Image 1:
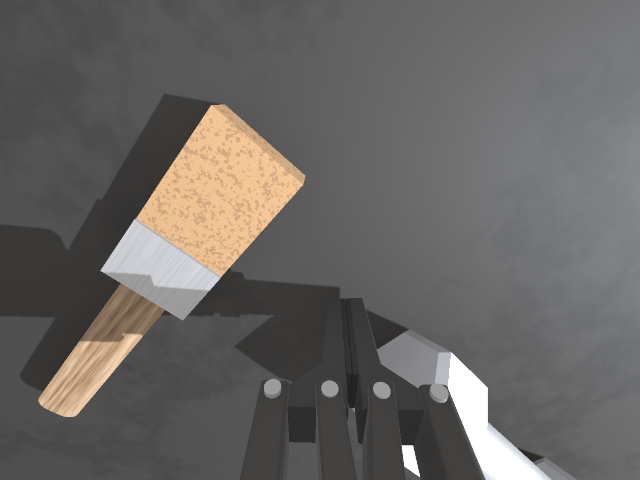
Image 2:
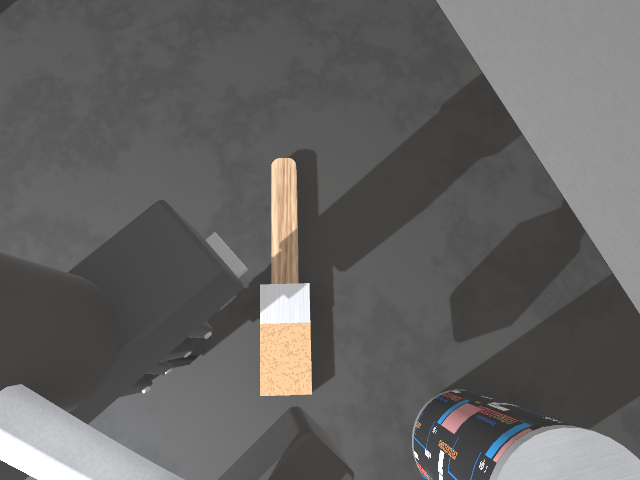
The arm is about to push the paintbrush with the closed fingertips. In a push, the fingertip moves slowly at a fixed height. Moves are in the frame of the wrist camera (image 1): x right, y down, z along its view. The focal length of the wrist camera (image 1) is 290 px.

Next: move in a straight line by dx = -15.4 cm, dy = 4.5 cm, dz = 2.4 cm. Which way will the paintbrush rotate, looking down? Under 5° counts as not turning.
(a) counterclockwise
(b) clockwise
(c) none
b

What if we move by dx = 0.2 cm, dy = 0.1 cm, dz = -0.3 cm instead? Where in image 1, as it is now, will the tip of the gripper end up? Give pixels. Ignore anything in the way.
(350, 318)
